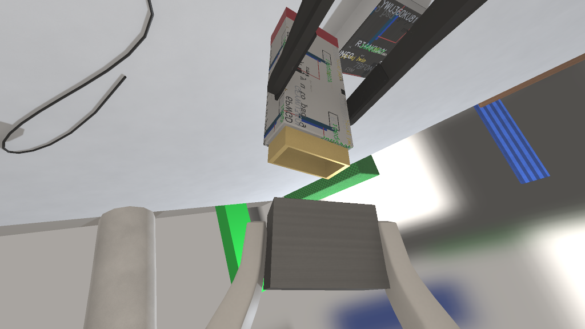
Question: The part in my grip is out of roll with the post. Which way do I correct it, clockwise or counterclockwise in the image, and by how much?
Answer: Clockwise, by 19°.
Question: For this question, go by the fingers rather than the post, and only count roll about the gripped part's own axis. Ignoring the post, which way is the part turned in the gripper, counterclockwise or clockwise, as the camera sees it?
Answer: It's turned clockwise in the gripper.
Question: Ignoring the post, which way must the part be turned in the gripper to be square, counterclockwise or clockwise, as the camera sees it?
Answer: It must be turned counterclockwise in the gripper.
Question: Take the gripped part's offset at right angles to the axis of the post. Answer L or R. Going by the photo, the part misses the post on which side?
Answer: R
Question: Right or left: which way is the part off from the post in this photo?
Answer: It's off to the right.
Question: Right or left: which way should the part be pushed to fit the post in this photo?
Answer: It should be pushed to the left.
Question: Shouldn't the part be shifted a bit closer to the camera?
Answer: No
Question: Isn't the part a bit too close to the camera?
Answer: Yes
